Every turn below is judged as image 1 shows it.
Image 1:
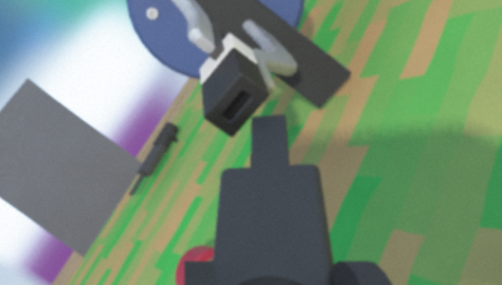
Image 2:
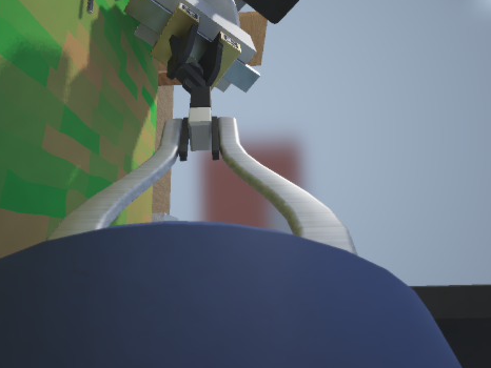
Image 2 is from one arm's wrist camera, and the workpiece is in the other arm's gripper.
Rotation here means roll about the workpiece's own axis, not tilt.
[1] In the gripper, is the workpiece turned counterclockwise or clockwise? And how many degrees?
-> 11° counterclockwise
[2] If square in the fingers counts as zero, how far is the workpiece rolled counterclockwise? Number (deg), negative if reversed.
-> 11
